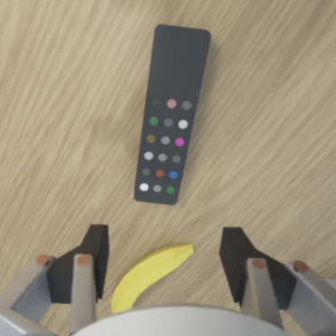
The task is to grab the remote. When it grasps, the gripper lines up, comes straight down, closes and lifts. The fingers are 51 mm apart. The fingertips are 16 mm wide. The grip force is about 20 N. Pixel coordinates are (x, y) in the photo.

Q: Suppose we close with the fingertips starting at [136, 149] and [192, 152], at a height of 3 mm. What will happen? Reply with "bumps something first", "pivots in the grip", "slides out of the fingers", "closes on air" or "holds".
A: holds
